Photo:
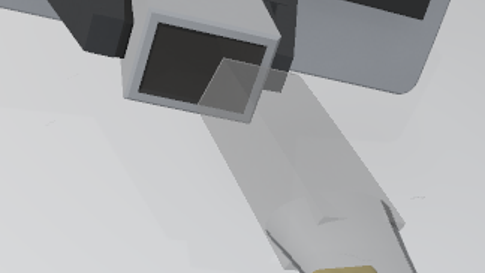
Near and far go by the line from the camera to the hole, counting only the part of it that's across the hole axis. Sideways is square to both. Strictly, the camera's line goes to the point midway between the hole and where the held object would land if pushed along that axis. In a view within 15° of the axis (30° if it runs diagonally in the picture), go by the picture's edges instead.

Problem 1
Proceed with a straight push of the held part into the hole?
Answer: No. Tilt the held part's tail end 10 deg left and 15 deg toward the camera, pivoting on its tip. Turn it 8 deg counterclockwise, as seen from its tail end. Shift the held part 4.0 mm left and 2.2 mm toward the camera. Then guide it straight in.

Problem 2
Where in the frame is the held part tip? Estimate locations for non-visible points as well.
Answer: (247, 89)

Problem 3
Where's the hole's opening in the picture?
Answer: (202, 69)

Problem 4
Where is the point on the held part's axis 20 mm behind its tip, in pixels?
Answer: (330, 220)

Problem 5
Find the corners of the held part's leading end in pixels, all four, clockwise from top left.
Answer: (223, 57), (295, 74), (269, 117), (197, 104)

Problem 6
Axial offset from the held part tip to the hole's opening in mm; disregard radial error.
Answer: 3.5 mm

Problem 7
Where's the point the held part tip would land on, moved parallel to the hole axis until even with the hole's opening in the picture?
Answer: (242, 74)

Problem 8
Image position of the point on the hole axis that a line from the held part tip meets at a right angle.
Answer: (206, 83)
